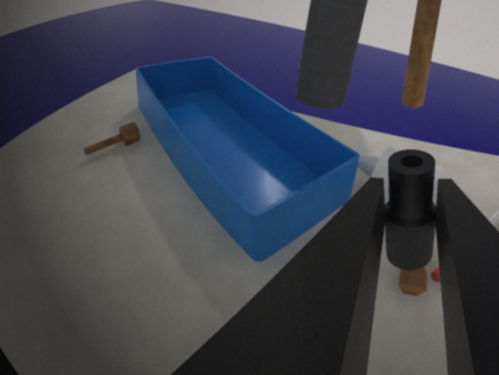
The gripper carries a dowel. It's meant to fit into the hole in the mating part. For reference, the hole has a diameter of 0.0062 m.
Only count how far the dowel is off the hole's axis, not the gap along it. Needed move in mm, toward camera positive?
4.6 mm
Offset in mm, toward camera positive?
-4.6 mm
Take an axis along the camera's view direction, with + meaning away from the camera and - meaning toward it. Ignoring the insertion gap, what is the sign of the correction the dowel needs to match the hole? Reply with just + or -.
-
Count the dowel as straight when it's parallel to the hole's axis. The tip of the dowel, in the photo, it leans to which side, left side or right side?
left
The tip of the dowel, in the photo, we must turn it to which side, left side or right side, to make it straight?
right
